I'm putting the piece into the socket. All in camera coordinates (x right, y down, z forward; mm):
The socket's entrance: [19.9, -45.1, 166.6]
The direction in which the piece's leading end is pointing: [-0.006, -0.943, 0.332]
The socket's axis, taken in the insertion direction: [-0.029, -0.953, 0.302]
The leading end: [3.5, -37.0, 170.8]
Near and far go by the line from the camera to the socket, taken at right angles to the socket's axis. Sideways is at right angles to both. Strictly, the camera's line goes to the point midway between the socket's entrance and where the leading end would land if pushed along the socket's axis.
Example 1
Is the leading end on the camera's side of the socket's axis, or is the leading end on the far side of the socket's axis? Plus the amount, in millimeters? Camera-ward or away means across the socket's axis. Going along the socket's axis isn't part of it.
4.8 mm to the far side
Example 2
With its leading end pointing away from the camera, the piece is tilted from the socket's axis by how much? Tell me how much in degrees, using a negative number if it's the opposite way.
2
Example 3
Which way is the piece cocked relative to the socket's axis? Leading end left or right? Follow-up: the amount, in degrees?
1° right
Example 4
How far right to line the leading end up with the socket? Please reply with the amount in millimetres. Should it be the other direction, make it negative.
17.1
